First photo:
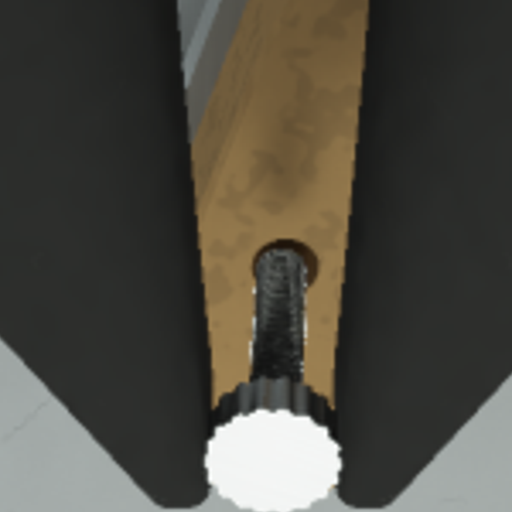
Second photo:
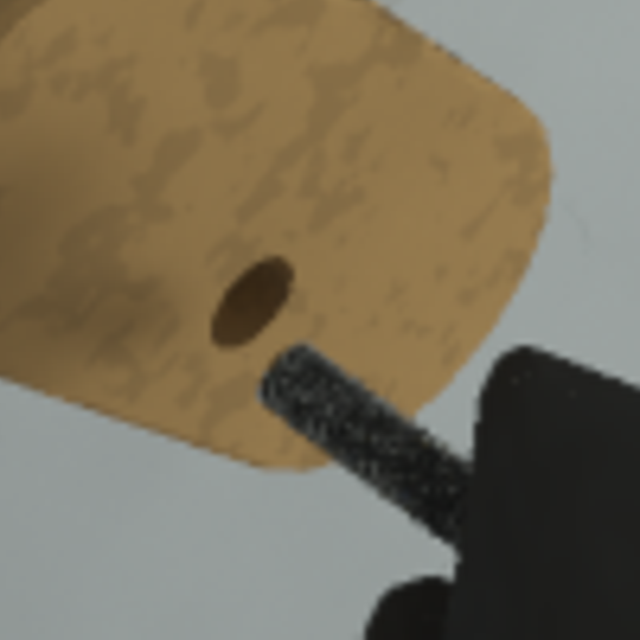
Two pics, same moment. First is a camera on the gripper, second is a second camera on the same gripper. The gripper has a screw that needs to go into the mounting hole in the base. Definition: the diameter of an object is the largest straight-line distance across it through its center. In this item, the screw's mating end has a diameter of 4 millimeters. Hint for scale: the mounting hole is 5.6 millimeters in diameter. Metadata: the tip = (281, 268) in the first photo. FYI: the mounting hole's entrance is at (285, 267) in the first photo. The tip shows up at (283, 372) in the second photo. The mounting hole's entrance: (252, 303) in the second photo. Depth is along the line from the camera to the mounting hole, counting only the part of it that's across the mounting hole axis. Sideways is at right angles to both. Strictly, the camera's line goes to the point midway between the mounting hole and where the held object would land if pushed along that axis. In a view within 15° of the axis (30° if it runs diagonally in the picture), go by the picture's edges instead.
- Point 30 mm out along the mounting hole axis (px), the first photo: (287, 495)
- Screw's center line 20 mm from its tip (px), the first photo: (274, 430)
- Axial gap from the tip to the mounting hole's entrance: 5.2 mm
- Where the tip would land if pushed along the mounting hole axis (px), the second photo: (208, 314)
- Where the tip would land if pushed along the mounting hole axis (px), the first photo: (281, 234)

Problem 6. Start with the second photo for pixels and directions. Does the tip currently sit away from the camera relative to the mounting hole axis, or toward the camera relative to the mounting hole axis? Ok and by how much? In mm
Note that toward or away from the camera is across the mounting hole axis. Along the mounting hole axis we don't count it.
Toward, 2.6 mm

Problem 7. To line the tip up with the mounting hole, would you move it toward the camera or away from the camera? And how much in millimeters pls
Away, 2.6 mm

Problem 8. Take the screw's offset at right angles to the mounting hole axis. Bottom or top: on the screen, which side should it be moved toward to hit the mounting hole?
top

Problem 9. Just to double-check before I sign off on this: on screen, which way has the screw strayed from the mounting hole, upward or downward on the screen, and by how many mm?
Downward, 1.8 mm

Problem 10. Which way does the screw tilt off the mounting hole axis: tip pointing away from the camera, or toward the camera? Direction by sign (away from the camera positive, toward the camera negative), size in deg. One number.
-4

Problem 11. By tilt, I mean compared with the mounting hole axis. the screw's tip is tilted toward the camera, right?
yes

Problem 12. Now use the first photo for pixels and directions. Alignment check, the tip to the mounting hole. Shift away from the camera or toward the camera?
Away

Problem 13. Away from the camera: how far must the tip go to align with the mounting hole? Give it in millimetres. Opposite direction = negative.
3.2
